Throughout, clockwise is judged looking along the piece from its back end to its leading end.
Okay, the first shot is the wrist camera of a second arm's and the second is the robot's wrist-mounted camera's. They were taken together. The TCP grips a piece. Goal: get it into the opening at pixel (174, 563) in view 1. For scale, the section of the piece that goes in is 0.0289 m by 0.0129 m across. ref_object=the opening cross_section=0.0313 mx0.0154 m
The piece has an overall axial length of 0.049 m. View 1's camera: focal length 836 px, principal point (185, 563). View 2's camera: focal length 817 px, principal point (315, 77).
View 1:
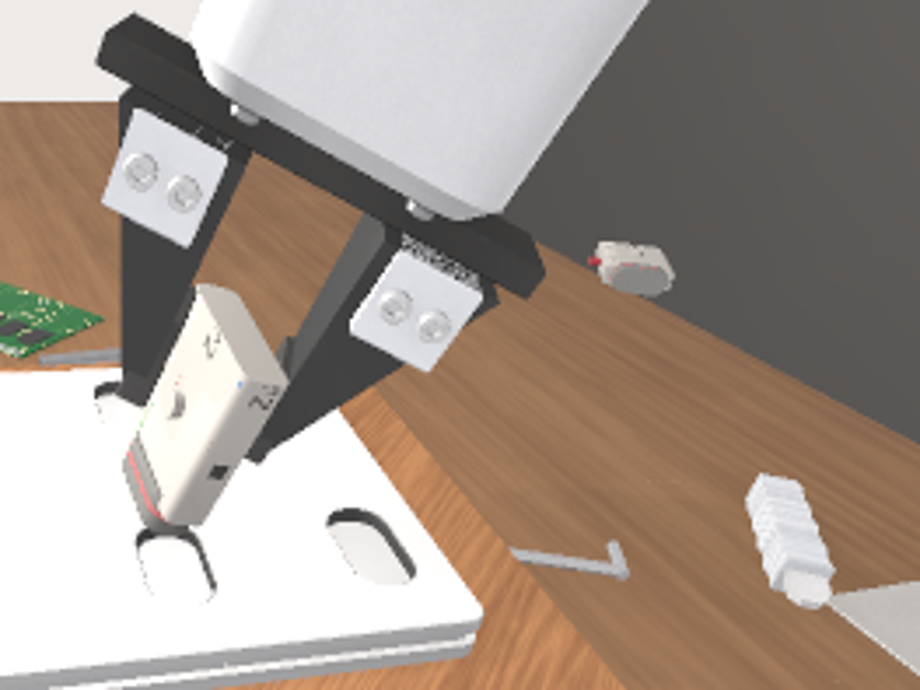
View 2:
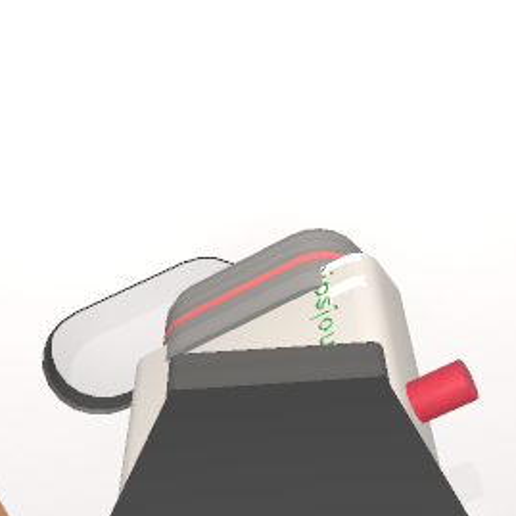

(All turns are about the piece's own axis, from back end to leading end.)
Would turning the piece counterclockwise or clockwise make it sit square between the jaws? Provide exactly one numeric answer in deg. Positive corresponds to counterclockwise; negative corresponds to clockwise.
-30
